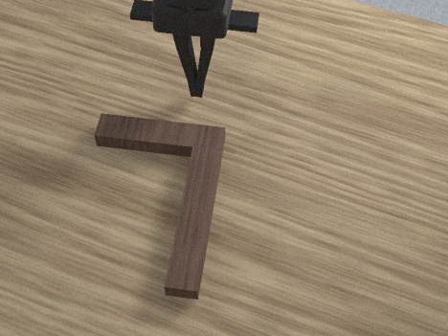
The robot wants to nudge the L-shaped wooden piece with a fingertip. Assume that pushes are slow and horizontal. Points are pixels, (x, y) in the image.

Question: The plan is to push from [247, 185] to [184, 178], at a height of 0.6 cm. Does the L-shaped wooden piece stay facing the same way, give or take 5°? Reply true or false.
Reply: true

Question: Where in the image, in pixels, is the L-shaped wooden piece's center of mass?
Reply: [178, 179]

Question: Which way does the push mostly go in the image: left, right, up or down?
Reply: left
